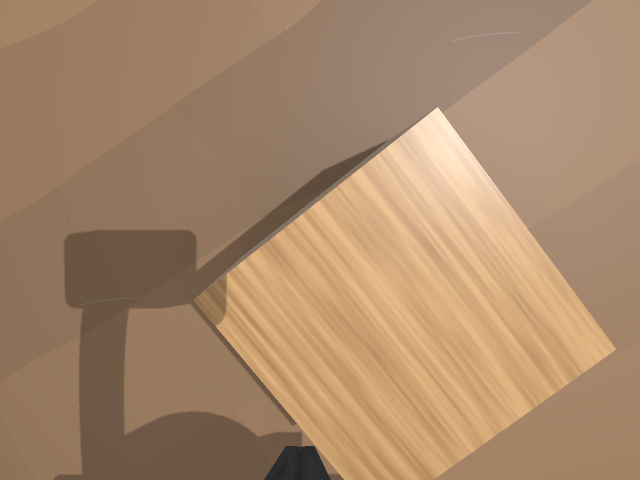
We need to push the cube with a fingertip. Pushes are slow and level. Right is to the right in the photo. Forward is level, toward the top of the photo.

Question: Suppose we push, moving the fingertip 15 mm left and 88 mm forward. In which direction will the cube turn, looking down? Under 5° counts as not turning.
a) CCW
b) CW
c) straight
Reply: b

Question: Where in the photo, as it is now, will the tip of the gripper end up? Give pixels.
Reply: (251, 198)

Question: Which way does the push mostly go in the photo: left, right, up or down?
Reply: up
